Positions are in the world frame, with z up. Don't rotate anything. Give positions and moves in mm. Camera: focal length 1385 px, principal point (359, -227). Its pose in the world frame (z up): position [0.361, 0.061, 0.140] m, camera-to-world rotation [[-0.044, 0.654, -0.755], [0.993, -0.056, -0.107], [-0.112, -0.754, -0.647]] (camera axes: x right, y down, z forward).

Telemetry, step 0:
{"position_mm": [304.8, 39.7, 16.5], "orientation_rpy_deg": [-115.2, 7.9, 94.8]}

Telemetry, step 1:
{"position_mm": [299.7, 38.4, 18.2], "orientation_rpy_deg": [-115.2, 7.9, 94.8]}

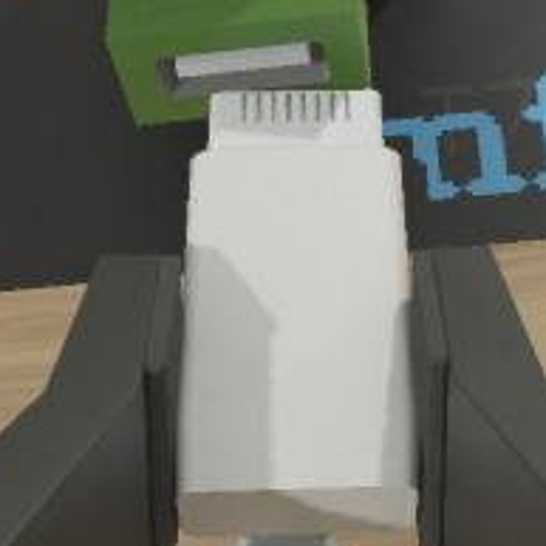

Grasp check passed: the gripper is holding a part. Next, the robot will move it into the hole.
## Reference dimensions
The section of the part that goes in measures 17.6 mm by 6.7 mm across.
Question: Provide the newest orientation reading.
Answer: [-115.2, 7.9, 94.8]
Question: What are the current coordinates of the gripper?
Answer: [299.7, 38.4, 18.2]
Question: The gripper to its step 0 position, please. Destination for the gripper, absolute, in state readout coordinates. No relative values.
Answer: [304.8, 39.7, 16.5]
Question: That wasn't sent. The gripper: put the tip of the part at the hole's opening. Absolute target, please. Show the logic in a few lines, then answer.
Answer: Now at [299.7, 38.4, 18.2]
Move by [-2.4, -5.3, 3.7]
x: 299.7 - 2.4 = 297.3
y: 38.4 - 5.3 = 33.1
z: 18.2 + 3.7 = 21.9
=> [297.3, 33.1, 21.9]
